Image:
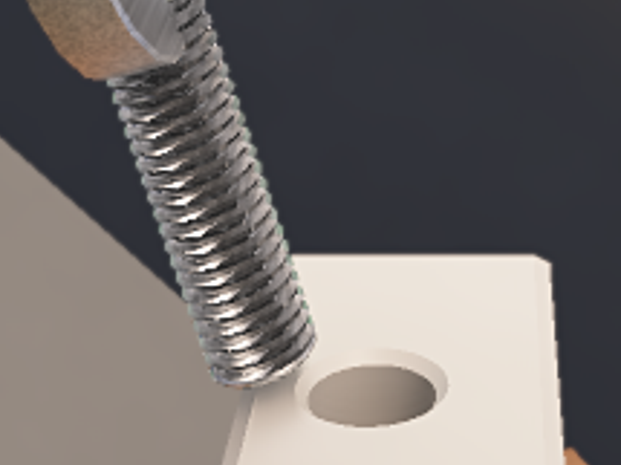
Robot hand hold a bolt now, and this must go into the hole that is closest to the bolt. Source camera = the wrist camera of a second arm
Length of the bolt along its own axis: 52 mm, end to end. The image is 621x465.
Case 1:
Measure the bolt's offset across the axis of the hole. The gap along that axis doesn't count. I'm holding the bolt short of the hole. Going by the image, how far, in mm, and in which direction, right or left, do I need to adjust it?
7.5 mm, right
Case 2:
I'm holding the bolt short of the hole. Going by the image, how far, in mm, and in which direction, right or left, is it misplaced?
7.5 mm, left
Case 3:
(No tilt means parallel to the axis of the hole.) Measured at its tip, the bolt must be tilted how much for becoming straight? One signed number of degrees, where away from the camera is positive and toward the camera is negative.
-3°
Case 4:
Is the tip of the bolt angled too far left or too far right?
Too far right
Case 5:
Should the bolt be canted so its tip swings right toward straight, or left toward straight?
Left
